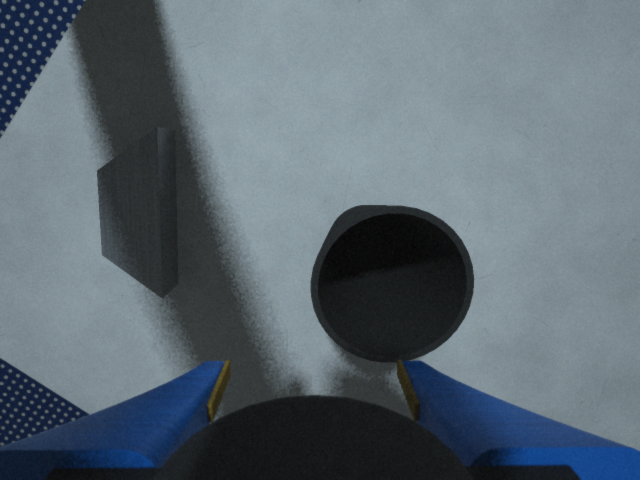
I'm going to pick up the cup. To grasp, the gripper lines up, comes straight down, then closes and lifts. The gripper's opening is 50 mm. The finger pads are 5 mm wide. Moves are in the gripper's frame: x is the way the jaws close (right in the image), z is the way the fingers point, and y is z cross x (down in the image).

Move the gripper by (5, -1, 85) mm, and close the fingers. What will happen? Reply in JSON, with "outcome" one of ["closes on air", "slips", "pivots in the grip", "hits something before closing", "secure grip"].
{"outcome": "secure grip"}
